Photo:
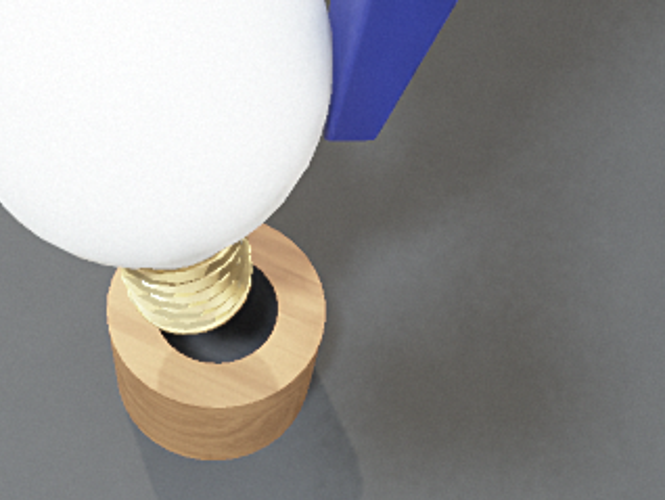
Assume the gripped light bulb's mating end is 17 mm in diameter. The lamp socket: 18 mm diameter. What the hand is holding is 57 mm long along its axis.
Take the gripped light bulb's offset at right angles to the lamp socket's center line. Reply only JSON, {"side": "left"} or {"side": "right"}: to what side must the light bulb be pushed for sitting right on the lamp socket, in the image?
{"side": "right"}
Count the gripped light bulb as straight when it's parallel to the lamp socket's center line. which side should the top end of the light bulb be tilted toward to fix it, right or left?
right
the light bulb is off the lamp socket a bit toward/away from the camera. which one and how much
toward, 2 mm
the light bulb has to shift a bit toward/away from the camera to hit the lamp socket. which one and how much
away, 2 mm
